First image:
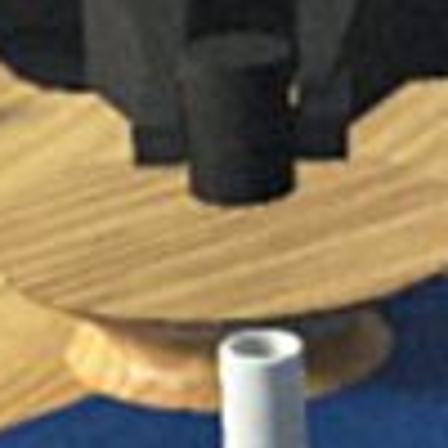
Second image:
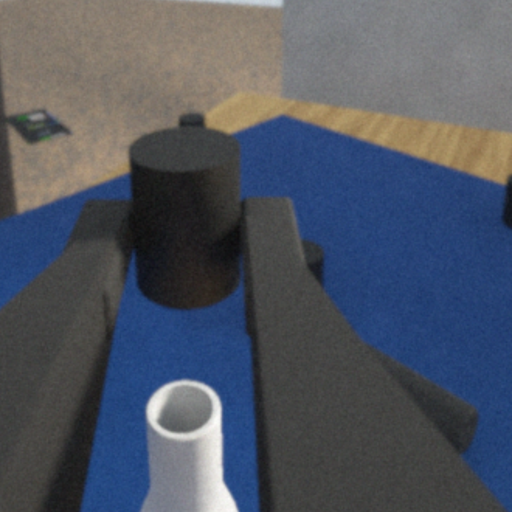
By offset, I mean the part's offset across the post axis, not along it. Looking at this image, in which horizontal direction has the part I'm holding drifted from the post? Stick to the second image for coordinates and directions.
To the right.
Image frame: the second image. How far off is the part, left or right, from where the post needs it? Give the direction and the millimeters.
2.0 mm right
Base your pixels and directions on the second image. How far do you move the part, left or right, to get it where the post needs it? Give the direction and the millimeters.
2.0 mm left
